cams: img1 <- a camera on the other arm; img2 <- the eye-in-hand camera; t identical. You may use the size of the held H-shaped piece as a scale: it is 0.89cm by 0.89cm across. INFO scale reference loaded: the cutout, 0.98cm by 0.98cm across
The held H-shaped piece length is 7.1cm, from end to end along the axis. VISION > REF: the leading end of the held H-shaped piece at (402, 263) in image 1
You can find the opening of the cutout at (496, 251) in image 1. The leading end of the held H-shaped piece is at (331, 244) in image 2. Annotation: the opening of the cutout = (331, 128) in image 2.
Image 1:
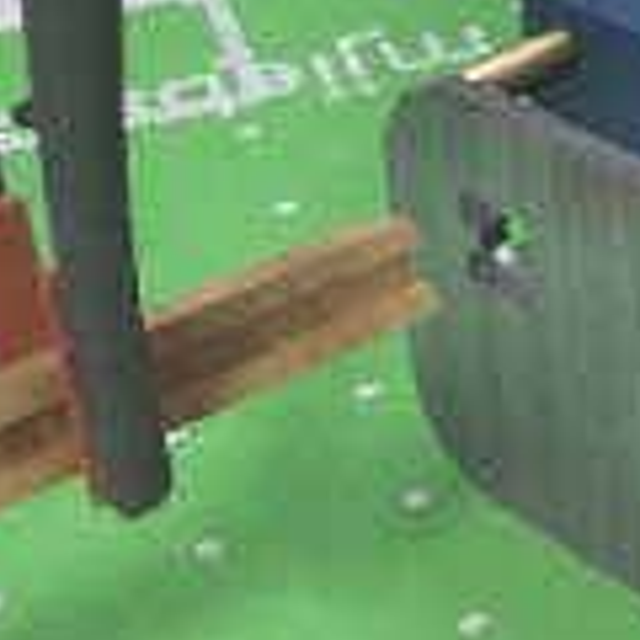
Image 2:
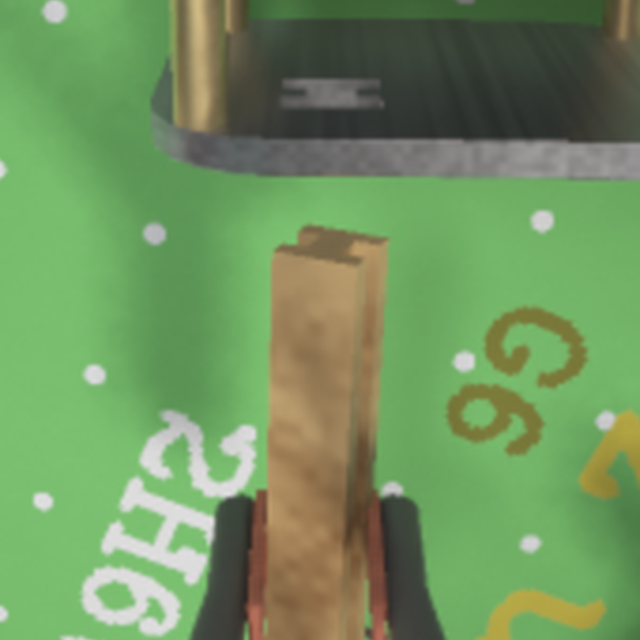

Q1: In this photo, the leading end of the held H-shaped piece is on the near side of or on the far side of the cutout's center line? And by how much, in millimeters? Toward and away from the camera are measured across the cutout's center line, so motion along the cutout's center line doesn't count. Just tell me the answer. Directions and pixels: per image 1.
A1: Near side, 2.2 mm
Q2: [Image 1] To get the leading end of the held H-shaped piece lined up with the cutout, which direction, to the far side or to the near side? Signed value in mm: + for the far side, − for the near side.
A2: 2.2
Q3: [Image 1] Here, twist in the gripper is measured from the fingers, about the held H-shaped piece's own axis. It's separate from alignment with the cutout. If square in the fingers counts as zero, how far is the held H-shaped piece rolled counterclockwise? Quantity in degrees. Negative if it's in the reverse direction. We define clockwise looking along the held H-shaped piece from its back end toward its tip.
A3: 22
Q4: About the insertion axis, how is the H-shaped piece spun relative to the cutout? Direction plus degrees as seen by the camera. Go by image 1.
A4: CCW 23°
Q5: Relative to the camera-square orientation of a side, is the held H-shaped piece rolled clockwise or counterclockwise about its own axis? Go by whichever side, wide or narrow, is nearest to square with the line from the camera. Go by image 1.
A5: Clockwise
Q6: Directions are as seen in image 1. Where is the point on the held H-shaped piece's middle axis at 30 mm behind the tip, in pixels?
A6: (115, 389)
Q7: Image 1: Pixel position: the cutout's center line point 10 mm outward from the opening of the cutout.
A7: (414, 292)
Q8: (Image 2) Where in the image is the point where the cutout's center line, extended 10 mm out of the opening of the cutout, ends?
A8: (330, 222)
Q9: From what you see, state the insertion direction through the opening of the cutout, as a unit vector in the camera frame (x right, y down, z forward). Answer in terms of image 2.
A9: [0.01, -0.89, -0.46]
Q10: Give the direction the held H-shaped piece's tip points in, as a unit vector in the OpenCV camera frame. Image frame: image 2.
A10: [0.04, -0.90, -0.44]
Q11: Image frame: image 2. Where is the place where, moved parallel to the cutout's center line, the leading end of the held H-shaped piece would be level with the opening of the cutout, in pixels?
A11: (332, 139)
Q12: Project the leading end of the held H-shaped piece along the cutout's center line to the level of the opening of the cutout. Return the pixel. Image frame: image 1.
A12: (493, 218)
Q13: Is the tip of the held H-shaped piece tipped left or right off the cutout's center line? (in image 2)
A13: Right
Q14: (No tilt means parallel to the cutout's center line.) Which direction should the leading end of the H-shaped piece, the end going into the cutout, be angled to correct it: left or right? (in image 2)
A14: left
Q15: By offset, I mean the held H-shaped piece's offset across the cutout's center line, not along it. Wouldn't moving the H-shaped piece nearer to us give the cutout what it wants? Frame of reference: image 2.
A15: No
